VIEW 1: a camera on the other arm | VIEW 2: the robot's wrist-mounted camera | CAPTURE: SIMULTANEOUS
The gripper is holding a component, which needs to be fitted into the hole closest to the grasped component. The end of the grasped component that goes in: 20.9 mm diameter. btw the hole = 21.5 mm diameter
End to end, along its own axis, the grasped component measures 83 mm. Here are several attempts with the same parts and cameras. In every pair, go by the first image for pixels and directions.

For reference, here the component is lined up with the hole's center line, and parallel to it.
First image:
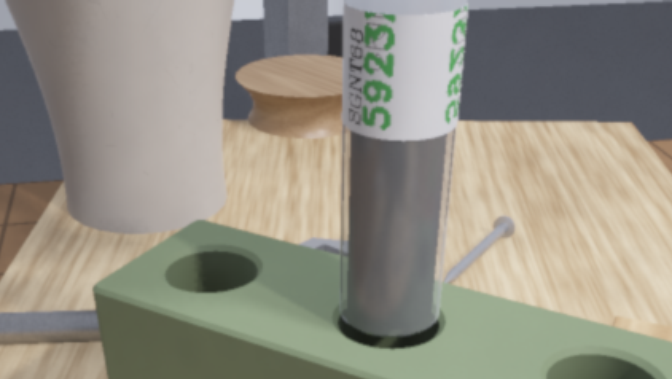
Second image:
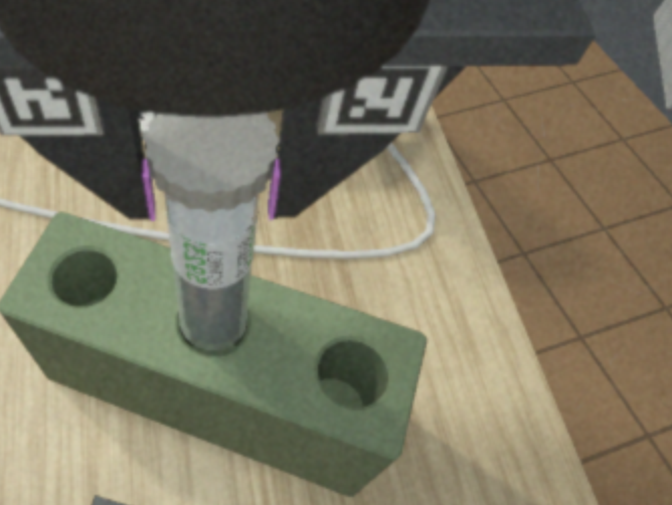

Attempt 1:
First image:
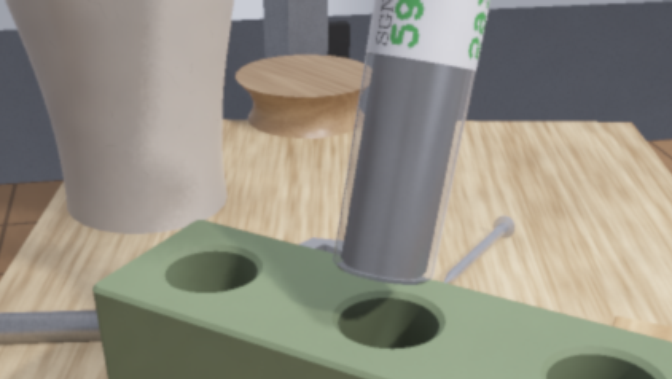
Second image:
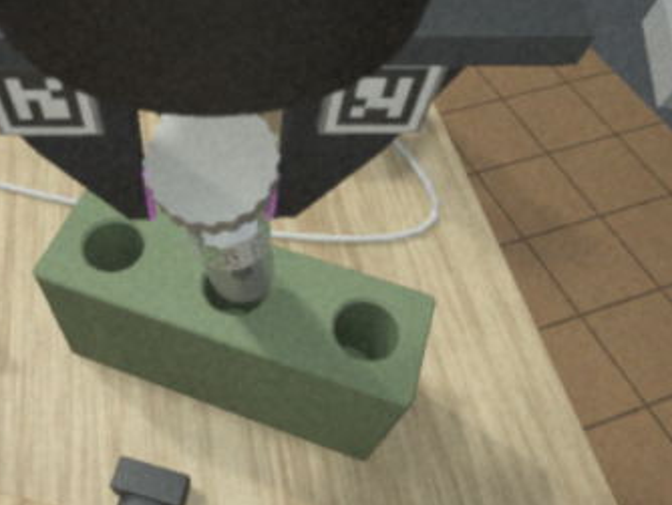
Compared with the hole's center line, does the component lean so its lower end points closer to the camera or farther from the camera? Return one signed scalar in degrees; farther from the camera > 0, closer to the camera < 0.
-17
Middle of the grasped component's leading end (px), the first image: (382, 272)
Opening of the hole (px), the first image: (388, 318)
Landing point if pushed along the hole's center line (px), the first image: (380, 315)
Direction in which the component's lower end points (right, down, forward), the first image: [-0.15, 0.93, 0.34]
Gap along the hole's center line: 10.2 mm

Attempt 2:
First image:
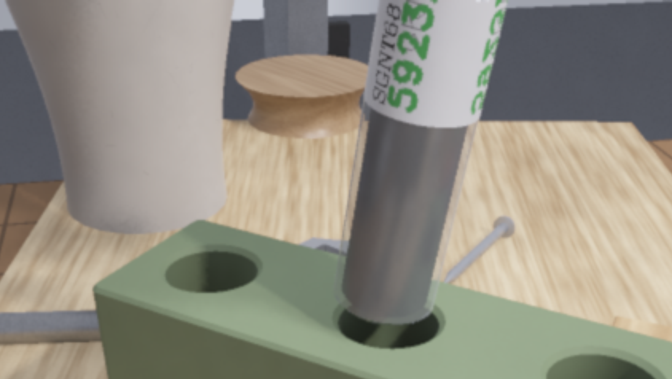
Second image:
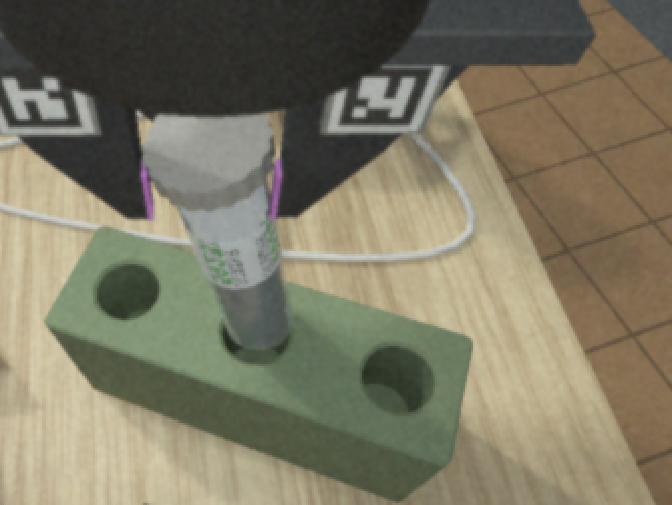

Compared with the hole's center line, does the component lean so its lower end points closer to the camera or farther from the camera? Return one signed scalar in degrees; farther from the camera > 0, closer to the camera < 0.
1
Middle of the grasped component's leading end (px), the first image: (382, 299)
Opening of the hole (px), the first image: (388, 318)
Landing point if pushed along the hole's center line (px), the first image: (381, 321)
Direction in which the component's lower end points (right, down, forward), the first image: [-0.13, 0.78, 0.61]
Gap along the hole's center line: 5.1 mm

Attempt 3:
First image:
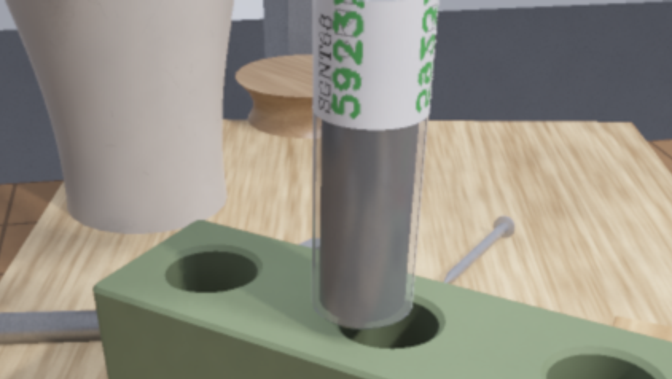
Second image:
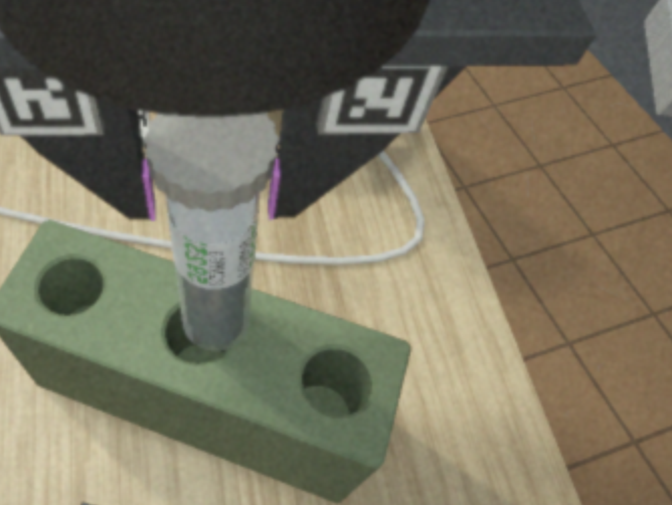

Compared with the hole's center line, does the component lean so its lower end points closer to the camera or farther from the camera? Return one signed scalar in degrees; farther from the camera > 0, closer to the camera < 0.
0
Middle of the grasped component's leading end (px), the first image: (361, 305)
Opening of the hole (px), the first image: (388, 318)
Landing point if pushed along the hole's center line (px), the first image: (361, 320)
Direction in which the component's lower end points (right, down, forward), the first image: [-0.01, 0.80, 0.60]
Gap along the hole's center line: 3.6 mm
